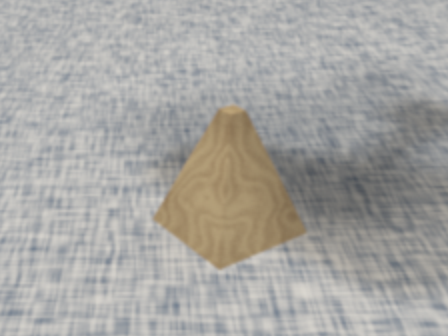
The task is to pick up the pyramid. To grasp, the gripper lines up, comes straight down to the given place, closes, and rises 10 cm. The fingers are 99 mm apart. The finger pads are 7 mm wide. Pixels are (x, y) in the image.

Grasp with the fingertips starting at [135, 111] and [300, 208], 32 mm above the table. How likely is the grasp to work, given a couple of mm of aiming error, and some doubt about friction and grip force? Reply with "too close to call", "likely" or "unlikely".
likely
